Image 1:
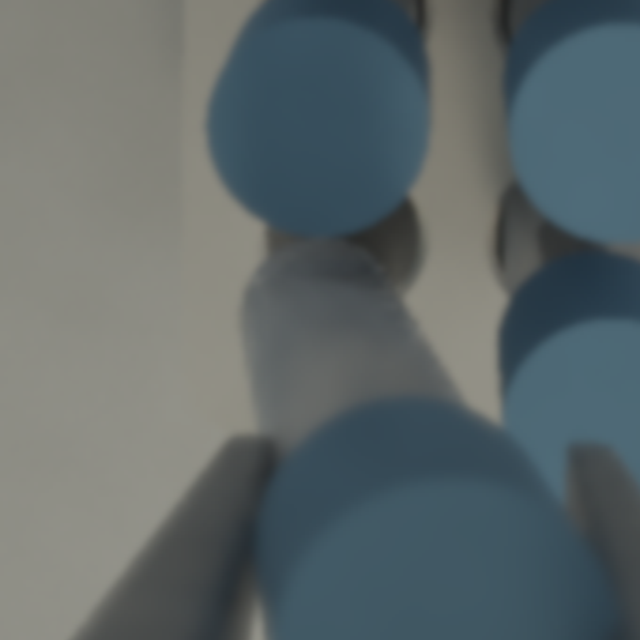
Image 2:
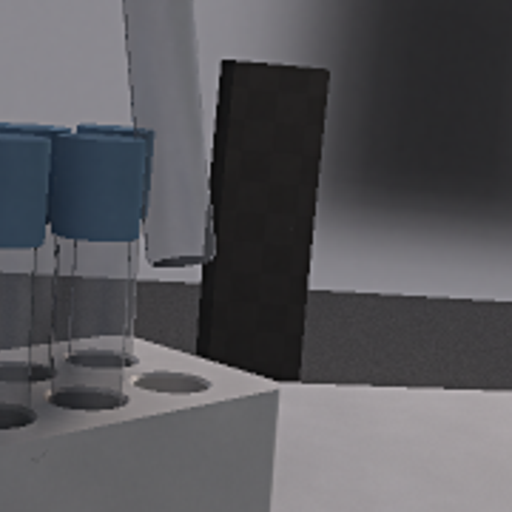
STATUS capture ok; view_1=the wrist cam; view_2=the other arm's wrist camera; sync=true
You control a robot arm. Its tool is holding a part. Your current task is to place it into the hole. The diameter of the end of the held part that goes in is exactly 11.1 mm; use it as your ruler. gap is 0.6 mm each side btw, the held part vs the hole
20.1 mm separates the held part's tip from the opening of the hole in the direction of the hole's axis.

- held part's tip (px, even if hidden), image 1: x=318, y=315
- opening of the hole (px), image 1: x=342, y=236
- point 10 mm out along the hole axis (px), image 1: x=336, y=274
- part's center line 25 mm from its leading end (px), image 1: x=347, y=392
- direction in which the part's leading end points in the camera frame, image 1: [-0.11, -0.02, 0.99]
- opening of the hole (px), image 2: x=170, y=382
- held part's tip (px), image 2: x=181, y=261
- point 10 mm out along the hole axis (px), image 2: x=174, y=322
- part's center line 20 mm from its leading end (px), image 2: x=169, y=136
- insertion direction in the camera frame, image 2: [-0.12, 0.97, 0.20]
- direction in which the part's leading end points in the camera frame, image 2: [0.06, 0.97, 0.25]
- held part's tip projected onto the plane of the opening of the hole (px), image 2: x=173, y=383
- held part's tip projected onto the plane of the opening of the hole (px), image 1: x=332, y=234
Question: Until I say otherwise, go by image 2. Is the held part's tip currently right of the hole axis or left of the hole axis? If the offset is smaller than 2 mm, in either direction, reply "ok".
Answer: ok
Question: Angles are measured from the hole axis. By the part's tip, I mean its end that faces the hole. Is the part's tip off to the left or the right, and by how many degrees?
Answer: The right, 10°
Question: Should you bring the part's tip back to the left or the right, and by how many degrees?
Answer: The left, 10°
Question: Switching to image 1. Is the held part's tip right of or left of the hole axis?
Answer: left
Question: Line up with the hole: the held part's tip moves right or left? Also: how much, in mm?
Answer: 0.8 mm right
